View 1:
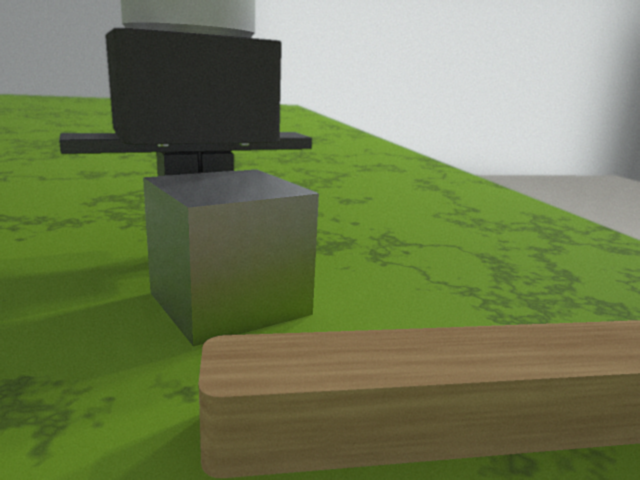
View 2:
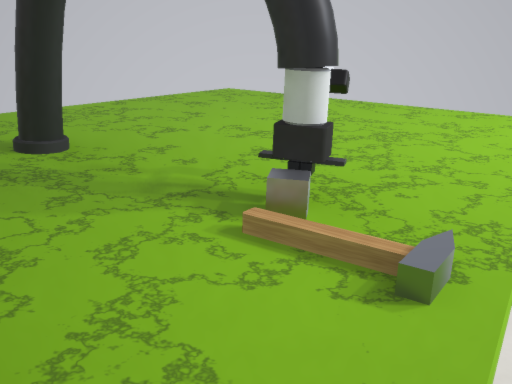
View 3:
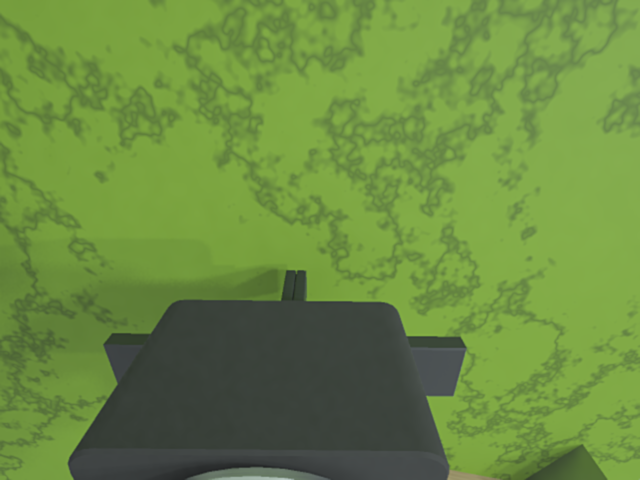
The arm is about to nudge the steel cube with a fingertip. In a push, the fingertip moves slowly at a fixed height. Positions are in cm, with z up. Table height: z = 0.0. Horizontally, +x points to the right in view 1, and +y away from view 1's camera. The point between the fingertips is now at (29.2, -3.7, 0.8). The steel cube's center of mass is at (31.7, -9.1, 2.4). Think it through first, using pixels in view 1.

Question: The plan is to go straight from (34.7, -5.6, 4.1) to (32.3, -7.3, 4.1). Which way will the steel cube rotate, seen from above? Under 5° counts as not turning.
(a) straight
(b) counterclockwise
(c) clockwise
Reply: Center of mass: (228, 246)
Path: (310, 184) to (249, 191)
Looking along the push, its line passes 1.2 cm right of the center of mass.
Pushing on the right turns it counterclockwise.
Answer: b
